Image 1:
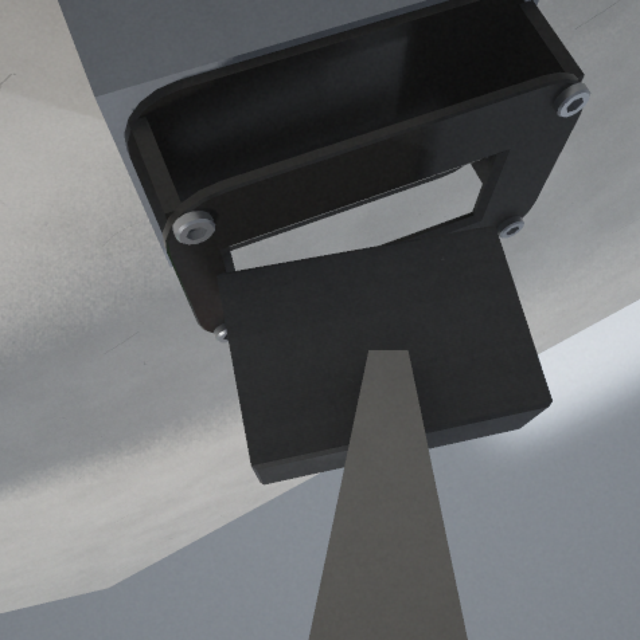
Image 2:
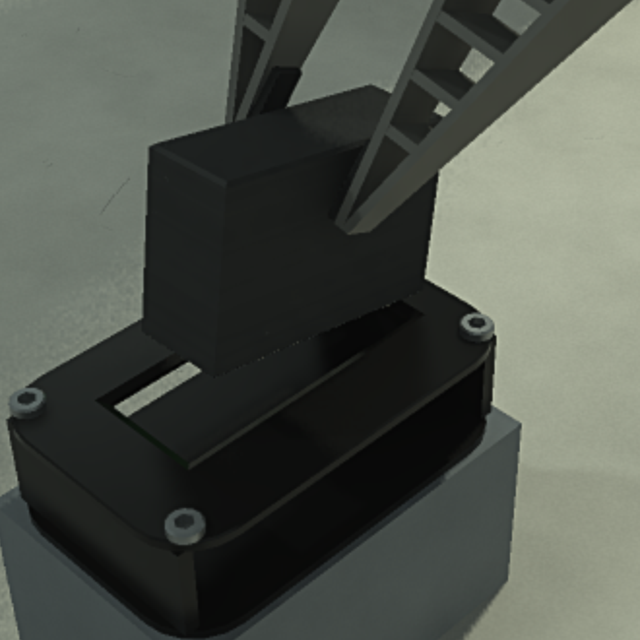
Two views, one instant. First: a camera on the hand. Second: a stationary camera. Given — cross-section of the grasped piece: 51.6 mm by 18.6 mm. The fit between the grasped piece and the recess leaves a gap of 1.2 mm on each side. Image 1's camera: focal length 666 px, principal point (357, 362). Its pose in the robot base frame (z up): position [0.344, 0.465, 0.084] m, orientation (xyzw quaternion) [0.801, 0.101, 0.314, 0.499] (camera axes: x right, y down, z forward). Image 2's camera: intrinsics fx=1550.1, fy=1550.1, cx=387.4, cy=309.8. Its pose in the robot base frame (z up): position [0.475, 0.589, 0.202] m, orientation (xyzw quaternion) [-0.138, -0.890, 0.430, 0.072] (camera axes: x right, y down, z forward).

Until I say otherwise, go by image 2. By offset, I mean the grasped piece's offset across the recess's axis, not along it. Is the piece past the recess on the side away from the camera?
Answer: Yes
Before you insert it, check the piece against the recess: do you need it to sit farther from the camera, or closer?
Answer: Closer
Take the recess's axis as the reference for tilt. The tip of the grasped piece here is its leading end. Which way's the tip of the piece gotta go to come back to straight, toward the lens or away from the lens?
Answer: Away
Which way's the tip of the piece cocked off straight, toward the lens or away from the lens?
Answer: Toward
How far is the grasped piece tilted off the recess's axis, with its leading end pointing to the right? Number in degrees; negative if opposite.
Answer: -6
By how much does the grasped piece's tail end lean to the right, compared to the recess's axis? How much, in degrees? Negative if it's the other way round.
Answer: 6
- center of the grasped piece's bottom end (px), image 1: (356, 270)
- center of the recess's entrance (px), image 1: (367, 233)
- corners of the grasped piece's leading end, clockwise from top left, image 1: (220, 273), (490, 225), (469, 267), (232, 311)
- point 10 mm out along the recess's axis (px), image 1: (388, 274)
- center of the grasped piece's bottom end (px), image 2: (288, 313)
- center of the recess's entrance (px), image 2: (265, 355)
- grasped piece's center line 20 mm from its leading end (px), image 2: (297, 212)
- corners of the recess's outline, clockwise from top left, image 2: (109, 400), (331, 267), (411, 314), (189, 459)
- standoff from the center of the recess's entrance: 6.9 mm
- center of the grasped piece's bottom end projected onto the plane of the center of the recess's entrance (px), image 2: (289, 342)
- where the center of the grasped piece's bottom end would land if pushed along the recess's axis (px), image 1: (342, 241)
